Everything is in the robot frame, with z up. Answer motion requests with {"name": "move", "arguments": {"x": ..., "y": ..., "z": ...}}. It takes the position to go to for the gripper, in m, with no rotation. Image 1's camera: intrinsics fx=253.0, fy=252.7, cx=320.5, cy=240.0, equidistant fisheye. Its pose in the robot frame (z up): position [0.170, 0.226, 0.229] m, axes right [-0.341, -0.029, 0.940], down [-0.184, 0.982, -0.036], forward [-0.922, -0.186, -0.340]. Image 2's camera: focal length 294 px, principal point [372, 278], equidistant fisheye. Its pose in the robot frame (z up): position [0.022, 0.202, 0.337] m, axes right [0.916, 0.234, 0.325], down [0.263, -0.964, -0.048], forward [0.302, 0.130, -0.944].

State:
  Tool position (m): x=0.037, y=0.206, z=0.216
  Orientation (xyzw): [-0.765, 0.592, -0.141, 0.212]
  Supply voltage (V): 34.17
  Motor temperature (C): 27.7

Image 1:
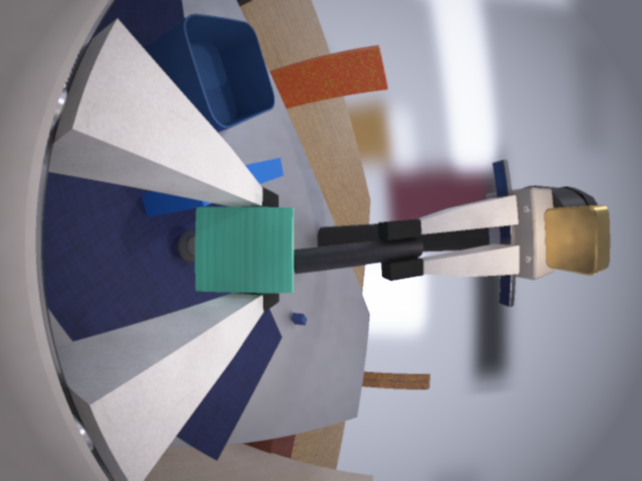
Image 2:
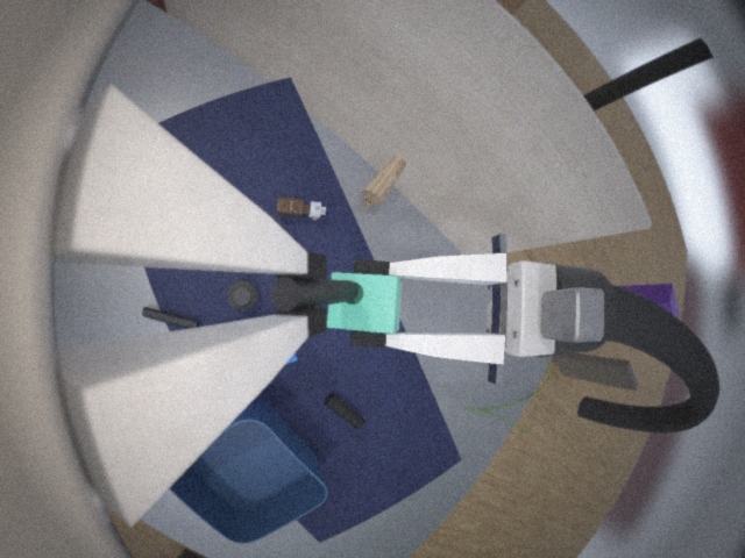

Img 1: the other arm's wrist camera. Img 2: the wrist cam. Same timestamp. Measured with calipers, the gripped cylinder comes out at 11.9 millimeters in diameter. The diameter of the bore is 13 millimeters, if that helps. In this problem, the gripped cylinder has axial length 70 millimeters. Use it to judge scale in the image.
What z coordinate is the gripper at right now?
0.216
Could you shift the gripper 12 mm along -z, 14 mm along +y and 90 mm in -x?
{"name": "move", "arguments": {"x": -0.053, "y": 0.220, "z": 0.204}}
